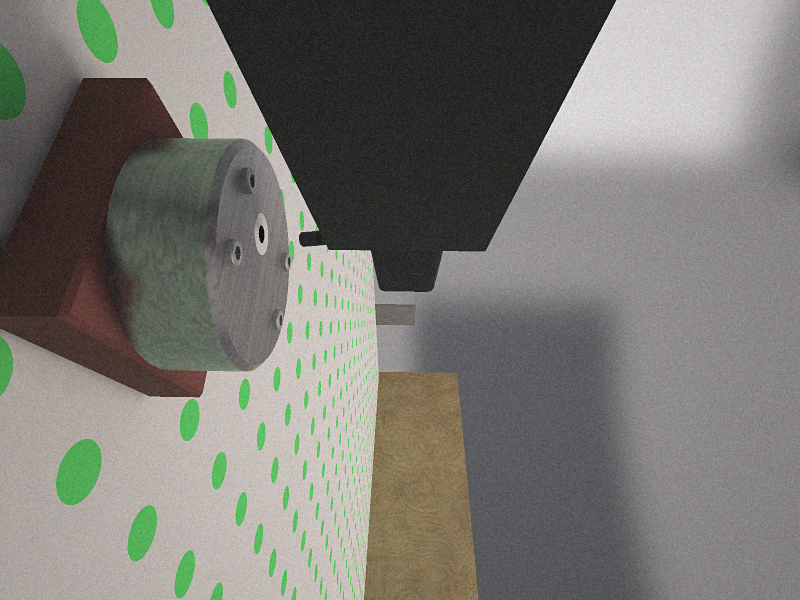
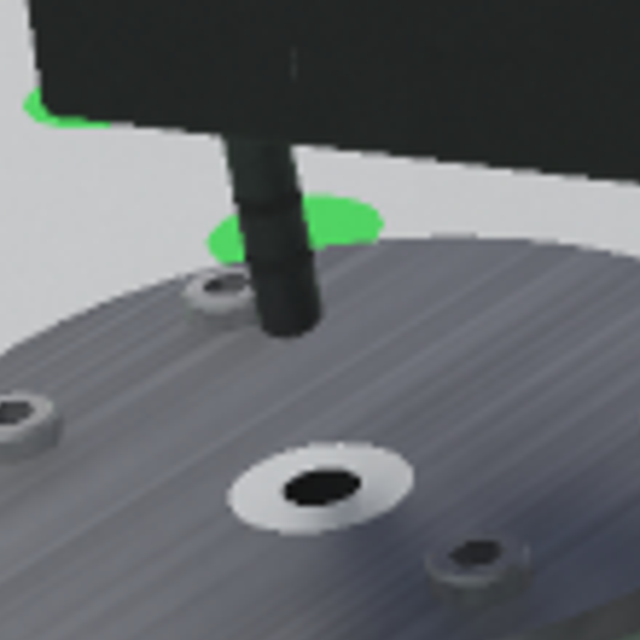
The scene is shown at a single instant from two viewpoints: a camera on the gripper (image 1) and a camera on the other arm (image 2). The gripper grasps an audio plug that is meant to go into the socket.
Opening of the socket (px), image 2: (321, 487)
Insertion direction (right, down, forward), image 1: [-1.00, -0.01, 0.01]
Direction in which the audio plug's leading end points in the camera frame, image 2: [0.12, 0.91, 0.41]
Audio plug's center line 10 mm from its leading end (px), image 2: (261, 162)
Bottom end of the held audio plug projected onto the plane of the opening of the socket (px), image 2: (311, 477)
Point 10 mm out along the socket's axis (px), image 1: (303, 234)
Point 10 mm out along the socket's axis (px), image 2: (300, 317)
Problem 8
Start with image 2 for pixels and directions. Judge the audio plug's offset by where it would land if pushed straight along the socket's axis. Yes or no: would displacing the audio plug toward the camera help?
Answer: Yes
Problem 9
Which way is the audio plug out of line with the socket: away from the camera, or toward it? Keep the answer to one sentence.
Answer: It is out of line away from the camera.
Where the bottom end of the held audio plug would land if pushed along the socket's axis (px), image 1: (262, 239)
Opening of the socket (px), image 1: (261, 234)
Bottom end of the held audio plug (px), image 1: (300, 239)
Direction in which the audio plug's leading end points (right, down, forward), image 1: [-1.00, 0.09, -0.01]
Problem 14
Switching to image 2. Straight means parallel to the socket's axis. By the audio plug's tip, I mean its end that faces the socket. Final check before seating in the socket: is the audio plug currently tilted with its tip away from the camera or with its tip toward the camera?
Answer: It is tilted with its tip 5° away from the camera.
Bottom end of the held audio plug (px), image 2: (292, 327)
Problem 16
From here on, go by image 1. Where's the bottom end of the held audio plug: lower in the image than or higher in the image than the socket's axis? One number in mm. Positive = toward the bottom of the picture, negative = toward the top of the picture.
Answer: 1.2
